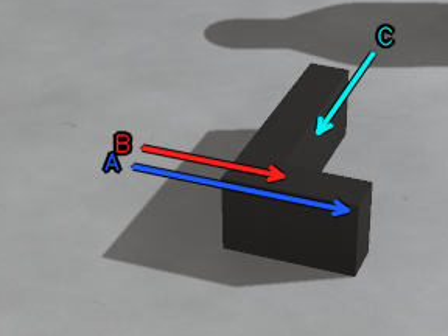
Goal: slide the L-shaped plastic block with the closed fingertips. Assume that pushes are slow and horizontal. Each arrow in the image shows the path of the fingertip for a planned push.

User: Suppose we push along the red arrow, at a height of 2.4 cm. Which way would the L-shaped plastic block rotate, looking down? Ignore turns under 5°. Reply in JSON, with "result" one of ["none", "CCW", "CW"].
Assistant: {"result": "CCW"}
